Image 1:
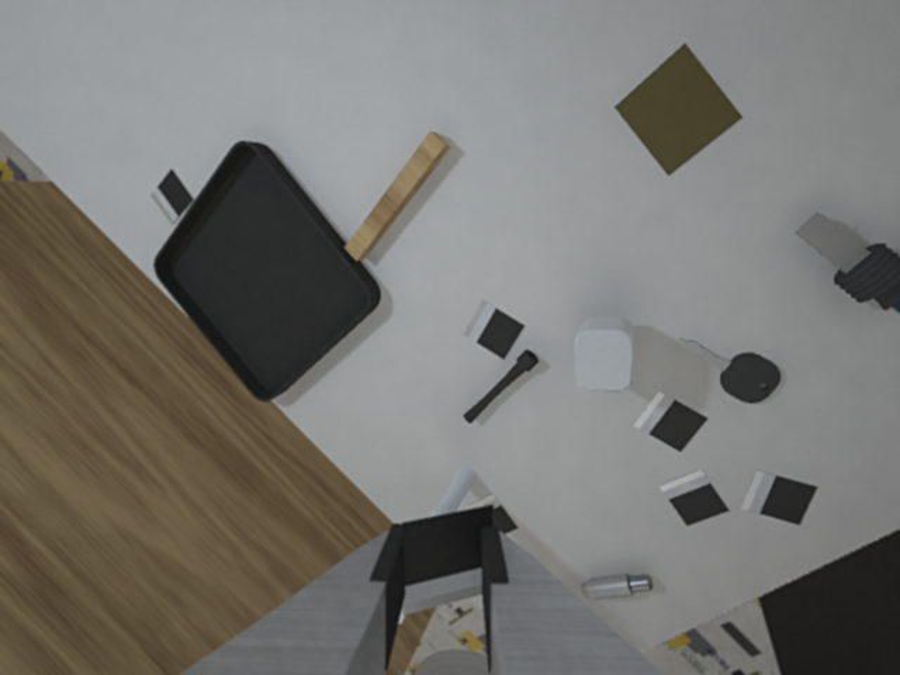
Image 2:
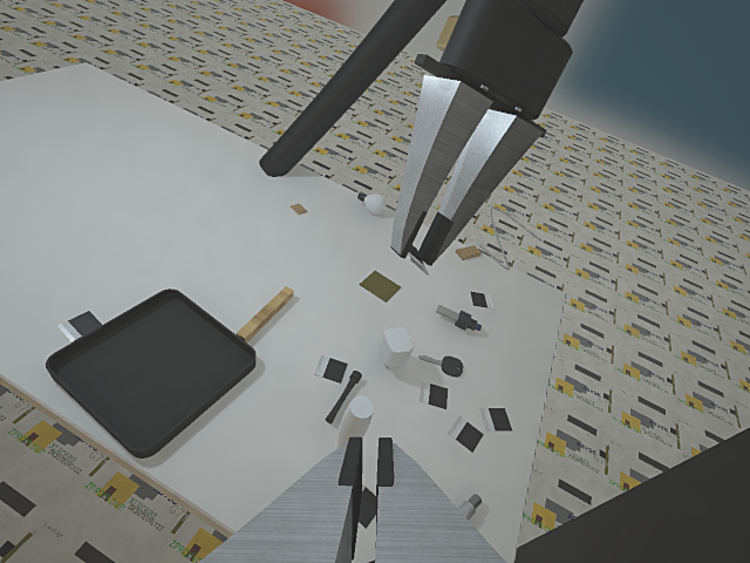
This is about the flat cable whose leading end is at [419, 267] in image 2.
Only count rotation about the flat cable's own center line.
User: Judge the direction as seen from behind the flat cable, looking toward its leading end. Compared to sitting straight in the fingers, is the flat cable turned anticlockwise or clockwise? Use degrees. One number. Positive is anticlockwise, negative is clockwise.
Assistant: 21
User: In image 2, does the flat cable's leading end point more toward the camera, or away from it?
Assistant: toward
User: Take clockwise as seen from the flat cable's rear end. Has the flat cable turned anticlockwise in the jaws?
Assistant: yes
